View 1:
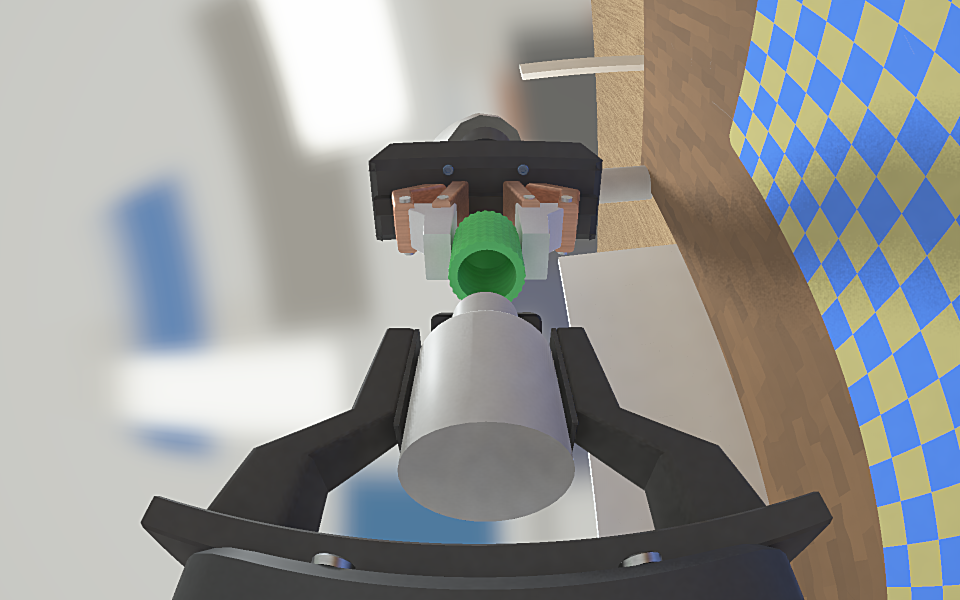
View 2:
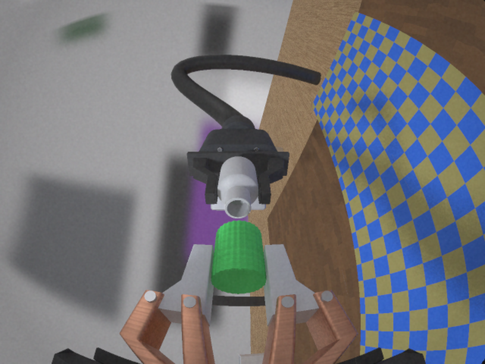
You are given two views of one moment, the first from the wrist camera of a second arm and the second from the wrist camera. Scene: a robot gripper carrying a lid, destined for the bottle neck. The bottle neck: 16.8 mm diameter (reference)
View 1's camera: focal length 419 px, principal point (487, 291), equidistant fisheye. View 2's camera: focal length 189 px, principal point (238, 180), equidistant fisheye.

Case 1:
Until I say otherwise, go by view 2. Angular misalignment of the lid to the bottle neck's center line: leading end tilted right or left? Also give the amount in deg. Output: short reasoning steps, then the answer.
Leading end at (238, 236)
20 mm back along its center line: (238, 268)
If it were straight, that would be at (238, 268)
The difference has a component of 0.0 px left
At about 2.21 px/mm, that's 0.0 / 2.21 = 0.0 mm
Its rear end leans asin(0.0 / 20) = 0° that way
Answer: 0°
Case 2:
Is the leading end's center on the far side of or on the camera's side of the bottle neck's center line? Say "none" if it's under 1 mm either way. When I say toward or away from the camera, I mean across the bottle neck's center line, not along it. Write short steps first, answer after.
Leading end at (238, 236), bottle neck at (237, 208)
Gap along the axis ≈ 24.2 mm
Pushed straight on, it lands at (238, 208)
Its miss has a component of 0.4 px towards the camera
Scale that way ≈ 1.24 px/mm
Offset = 0.4 / 1.24 = 0.3 mm
Answer: none
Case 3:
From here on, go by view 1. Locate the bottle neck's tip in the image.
(485, 319)
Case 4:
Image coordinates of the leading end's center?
(486, 276)
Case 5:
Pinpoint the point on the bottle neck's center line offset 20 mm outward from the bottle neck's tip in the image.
(485, 282)
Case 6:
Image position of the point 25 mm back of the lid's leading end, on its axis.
(486, 244)
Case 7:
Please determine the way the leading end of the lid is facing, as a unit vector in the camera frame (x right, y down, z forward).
[0.01, 0.50, -0.87]
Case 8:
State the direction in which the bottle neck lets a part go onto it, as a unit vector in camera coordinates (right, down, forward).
[0.01, 0.50, -0.87]
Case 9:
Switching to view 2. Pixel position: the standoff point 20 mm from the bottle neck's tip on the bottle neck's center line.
(237, 231)
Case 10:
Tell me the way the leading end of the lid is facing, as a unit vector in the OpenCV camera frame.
[0.00, -0.50, 0.86]
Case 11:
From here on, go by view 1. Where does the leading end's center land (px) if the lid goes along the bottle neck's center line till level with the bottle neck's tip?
(487, 320)
